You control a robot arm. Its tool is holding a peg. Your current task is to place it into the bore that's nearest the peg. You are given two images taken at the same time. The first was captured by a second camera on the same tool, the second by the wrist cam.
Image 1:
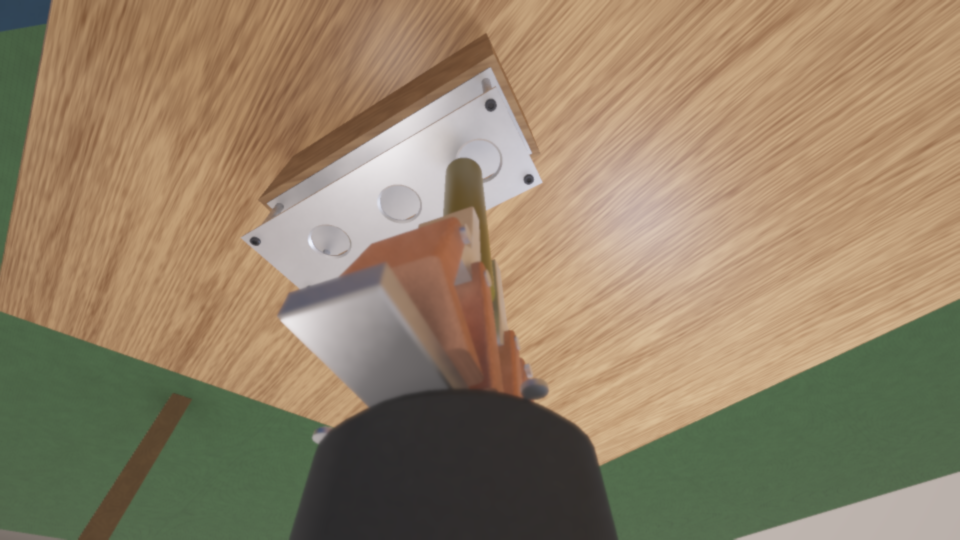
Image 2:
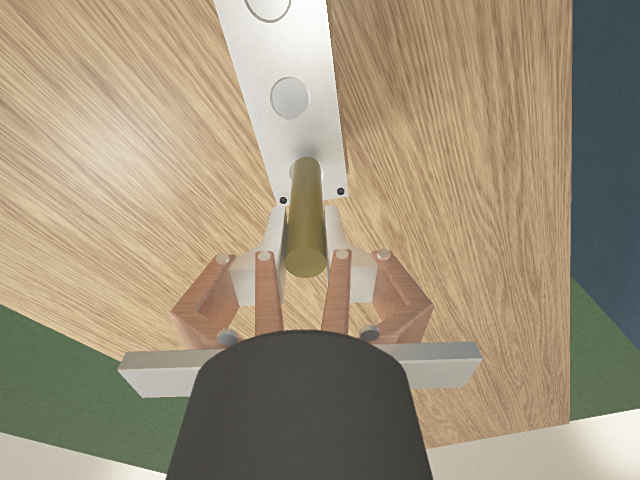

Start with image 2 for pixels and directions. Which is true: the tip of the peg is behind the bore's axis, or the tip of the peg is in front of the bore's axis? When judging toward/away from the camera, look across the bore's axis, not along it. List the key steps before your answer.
Image 2: tip at (306, 169), bore at (306, 173)
Image 1: tip at (463, 175), bore at (479, 161)
Let g be the gap along the axis, d the offset away from image 2's camera, and s the offset to the right in image 2
s ≈ 0.2 mm
In image 2 it looks -2.4 mm out along the axis: 0.46 g + 0.89 d = -2.4
In image 1 it looks -7.9 mm across the axis (right is positive): 0.98 d - 0.2 s = -7.9
Solving: g = 10.3 mm, d = -8.0 mm
=> In front
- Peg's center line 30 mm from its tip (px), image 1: (464, 206)
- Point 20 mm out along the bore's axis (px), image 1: (480, 180)
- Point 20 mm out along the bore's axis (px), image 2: (306, 188)
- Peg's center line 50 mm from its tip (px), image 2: (306, 215)
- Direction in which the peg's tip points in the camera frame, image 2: [-0.03, -0.65, 0.76]
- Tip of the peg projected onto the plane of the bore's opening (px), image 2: (307, 162)
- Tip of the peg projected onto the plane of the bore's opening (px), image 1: (463, 166)
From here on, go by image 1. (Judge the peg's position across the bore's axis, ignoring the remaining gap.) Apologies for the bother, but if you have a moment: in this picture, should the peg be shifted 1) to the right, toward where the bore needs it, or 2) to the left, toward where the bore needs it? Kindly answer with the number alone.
1
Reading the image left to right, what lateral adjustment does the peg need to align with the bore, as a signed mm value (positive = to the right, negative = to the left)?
+7.8 mm
